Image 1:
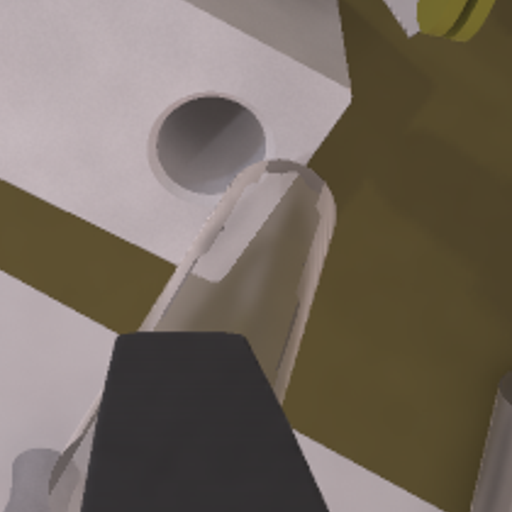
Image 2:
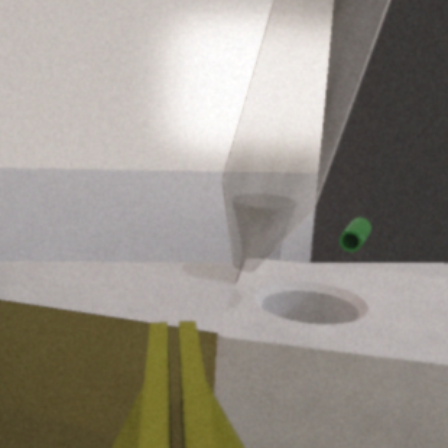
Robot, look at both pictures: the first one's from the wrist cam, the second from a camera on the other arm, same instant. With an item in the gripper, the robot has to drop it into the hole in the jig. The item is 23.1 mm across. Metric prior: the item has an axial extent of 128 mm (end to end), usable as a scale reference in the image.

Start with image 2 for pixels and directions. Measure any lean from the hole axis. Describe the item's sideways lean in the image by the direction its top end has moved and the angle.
Right, 14°
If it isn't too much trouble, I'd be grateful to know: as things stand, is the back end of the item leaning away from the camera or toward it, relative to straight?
Toward
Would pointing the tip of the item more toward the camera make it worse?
No
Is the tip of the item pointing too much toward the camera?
No
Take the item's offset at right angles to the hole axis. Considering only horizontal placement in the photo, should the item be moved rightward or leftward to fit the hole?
It should be moved rightward.
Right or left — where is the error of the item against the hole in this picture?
Left
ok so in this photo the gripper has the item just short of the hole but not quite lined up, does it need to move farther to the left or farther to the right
farther to the right
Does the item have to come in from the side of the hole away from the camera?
No
